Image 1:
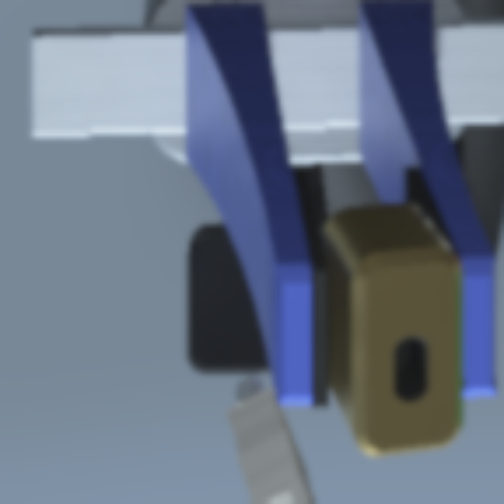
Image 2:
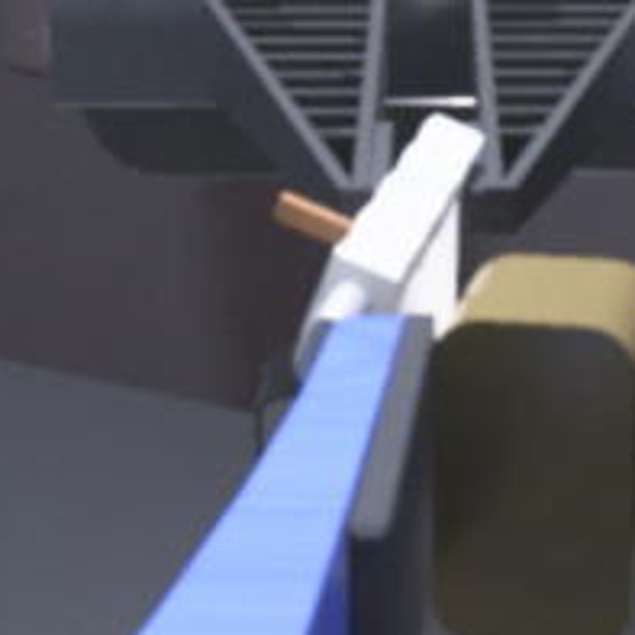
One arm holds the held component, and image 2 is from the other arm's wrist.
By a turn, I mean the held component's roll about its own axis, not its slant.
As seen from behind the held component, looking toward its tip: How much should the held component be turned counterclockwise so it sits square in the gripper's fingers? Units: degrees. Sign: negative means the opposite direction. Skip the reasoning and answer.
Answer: -22
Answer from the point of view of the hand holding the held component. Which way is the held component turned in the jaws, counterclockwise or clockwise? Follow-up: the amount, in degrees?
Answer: Counterclockwise, 22 degrees
